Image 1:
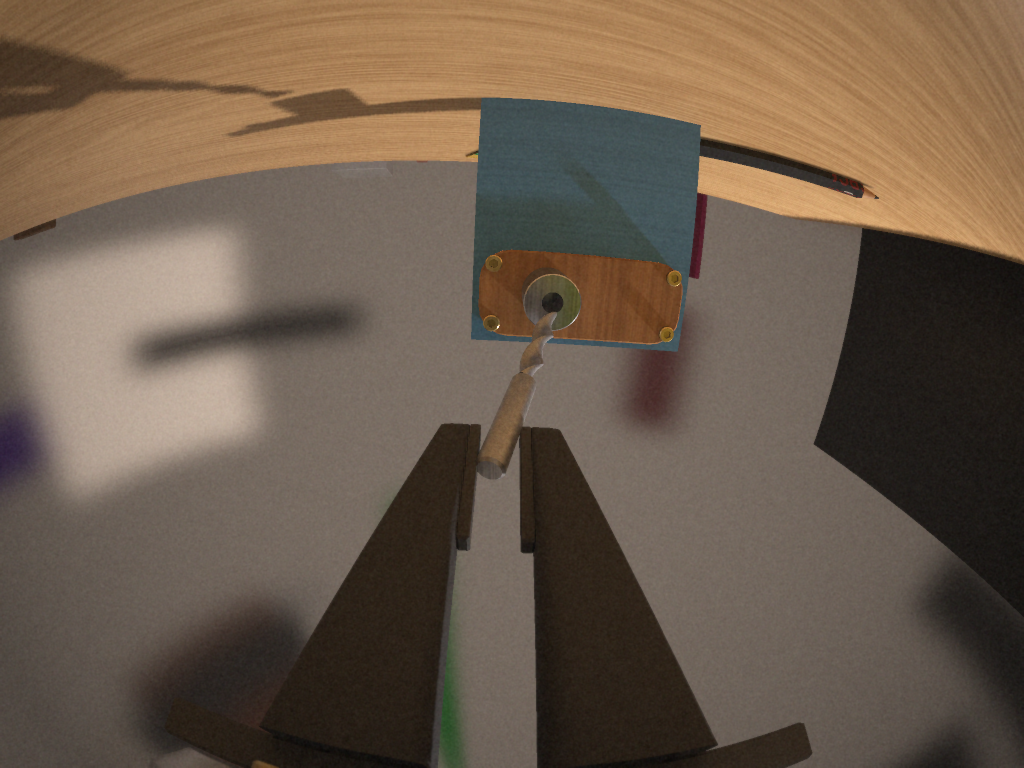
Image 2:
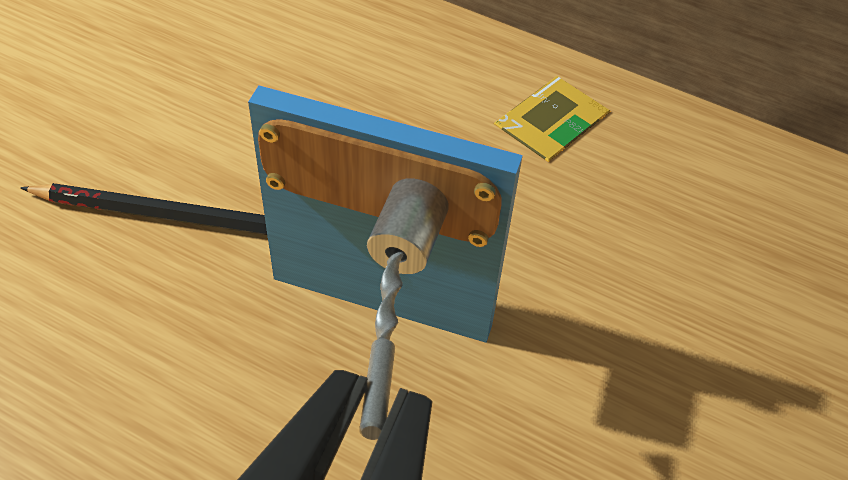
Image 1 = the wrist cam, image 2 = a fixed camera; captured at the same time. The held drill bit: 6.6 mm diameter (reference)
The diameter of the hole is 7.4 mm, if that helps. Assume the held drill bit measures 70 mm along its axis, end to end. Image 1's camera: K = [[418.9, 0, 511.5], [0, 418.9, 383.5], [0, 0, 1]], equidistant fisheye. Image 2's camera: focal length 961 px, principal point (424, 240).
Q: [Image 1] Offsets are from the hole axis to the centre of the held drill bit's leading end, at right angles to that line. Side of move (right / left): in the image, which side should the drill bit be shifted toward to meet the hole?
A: Right
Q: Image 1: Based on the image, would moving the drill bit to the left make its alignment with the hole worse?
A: Yes
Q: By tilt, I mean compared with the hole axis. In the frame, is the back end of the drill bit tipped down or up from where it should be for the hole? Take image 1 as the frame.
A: down
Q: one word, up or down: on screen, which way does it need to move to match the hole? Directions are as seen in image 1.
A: up
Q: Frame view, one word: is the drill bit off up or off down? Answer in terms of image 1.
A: down
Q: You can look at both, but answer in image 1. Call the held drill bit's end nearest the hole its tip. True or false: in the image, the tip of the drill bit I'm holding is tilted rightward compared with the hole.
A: True
